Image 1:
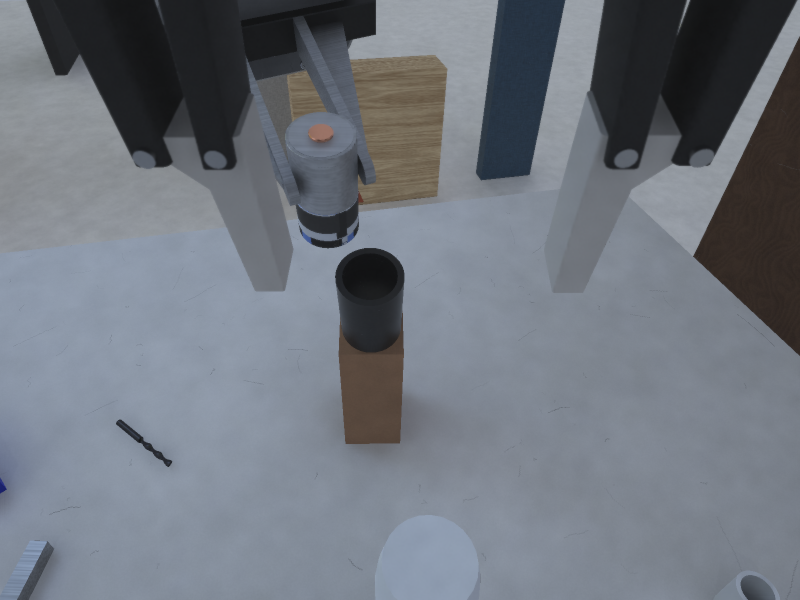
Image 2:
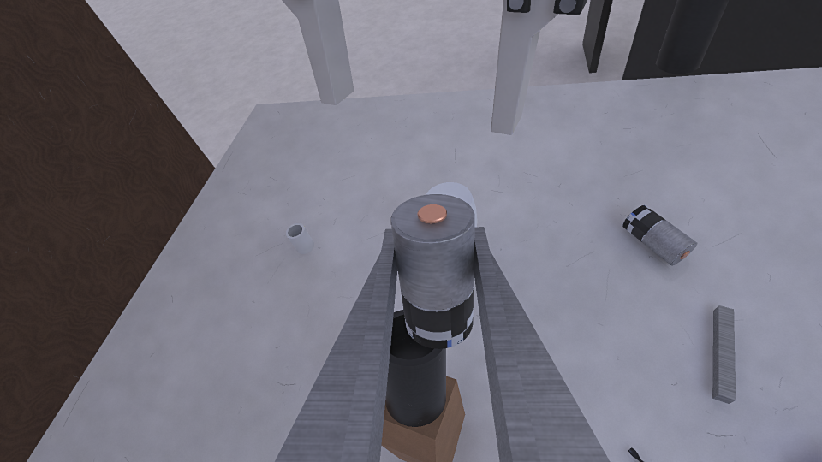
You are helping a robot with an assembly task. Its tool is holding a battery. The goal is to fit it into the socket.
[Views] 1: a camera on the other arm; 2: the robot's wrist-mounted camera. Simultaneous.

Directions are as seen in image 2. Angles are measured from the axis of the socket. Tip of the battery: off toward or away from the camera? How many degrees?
Away, 2°

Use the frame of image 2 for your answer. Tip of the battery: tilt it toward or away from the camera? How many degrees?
Toward, 2°

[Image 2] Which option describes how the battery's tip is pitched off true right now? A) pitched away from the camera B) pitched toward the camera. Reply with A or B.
A

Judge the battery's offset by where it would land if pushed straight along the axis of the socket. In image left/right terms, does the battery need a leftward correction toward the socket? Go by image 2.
Yes

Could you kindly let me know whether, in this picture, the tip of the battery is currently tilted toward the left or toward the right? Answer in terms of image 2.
The tip is tilted toward the right.

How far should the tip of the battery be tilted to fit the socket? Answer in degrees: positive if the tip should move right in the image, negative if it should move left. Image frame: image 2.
-2°

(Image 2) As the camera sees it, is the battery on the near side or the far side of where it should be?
the near side

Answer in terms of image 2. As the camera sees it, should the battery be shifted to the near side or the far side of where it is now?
the far side

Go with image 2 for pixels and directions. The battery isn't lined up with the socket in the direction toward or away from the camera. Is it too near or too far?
Too near
